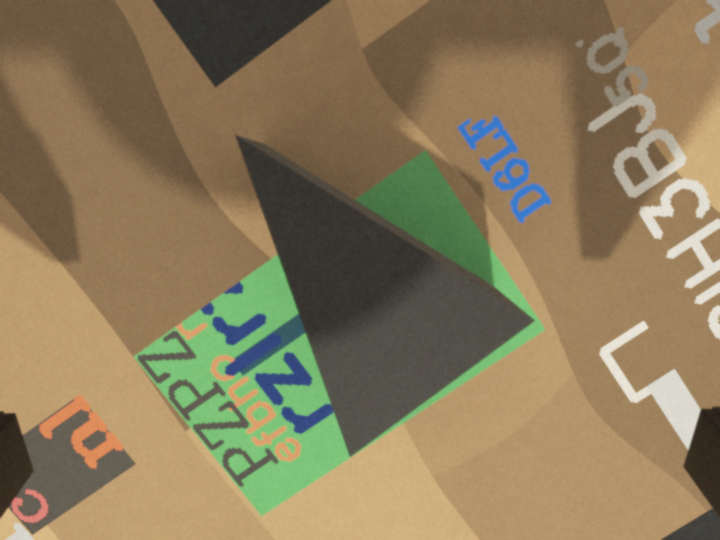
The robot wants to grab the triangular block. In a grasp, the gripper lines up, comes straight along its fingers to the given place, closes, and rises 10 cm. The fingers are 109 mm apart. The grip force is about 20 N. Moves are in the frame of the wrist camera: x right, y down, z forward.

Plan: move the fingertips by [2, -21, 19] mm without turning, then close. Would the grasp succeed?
Yes.

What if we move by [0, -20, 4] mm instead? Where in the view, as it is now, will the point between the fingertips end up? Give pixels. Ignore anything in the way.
[359, 313]

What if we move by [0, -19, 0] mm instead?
[358, 325]

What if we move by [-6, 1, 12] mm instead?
[327, 424]
